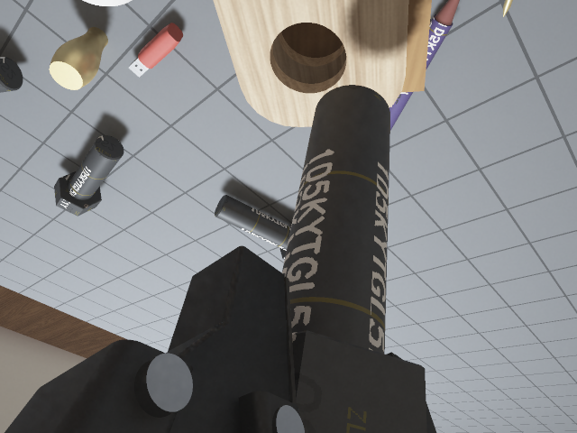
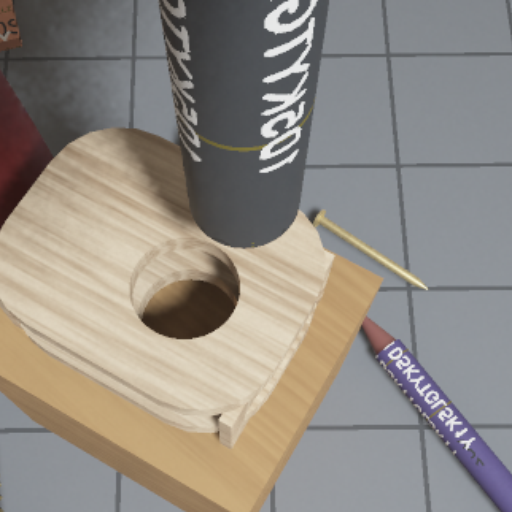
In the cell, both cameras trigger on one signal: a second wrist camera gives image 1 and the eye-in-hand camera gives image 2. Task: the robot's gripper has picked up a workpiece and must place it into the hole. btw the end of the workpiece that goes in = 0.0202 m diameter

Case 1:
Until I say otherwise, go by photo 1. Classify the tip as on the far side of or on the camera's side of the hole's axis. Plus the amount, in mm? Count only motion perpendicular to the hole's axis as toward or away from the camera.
far side, 3 mm
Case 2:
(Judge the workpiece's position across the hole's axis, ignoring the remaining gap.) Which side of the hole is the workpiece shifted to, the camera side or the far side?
The far side, 3 mm.
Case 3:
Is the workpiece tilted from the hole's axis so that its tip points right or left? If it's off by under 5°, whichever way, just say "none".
none
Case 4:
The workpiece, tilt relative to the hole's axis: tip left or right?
right
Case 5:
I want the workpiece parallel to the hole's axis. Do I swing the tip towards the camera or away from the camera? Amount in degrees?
0°
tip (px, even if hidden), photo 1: (352, 115)
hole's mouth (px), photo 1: (307, 60)
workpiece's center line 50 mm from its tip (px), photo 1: (333, 275)
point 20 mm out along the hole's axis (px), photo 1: (299, 101)
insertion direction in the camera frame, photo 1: [0.13, -0.78, 0.61]
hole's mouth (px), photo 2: (184, 287)
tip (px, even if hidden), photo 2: (244, 200)
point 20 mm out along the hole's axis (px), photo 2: (178, 241)
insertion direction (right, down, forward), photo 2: [0.01, 0.29, 0.96]
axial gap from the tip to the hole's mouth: 19 mm
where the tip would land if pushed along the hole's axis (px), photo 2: (242, 249)
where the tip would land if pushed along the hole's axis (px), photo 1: (354, 74)
